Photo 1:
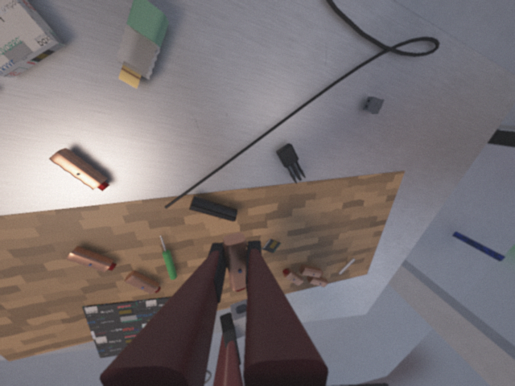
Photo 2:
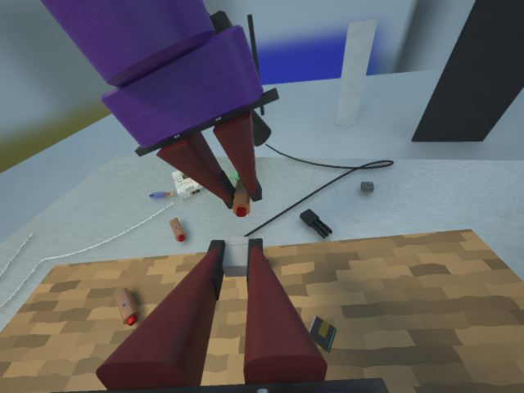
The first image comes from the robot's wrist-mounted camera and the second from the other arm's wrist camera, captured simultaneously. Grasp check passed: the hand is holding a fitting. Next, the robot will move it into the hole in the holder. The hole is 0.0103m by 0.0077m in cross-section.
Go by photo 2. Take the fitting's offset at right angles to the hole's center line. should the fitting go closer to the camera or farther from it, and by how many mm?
farther from the camera, 3.0 mm

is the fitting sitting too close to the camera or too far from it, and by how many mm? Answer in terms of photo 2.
too close to the camera, 3.0 mm

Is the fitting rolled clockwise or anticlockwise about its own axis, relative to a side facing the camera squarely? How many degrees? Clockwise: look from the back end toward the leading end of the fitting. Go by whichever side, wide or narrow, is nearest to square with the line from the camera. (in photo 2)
Can't tell exactly from this view: probably between 22° clockwise and 12° anticlockwise. A closer look or another angle would help.

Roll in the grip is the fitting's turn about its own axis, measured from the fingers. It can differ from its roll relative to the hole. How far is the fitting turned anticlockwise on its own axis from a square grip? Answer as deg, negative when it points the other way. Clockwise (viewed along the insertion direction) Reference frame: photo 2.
20

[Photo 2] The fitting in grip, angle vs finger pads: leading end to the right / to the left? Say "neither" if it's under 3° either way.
neither

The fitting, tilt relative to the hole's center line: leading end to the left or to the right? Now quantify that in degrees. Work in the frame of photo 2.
0°
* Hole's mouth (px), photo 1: (241, 308)
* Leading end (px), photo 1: (240, 287)
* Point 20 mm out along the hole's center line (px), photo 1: (239, 292)
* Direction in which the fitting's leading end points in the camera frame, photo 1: [0.05, 0.92, 0.38]
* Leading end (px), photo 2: (241, 214)
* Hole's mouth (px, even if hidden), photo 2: (238, 242)
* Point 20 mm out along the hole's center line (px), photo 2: (240, 223)
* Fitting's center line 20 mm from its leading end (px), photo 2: (242, 199)
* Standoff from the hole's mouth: 28.0 mm
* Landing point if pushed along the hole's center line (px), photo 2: (239, 240)
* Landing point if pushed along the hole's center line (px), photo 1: (243, 311)
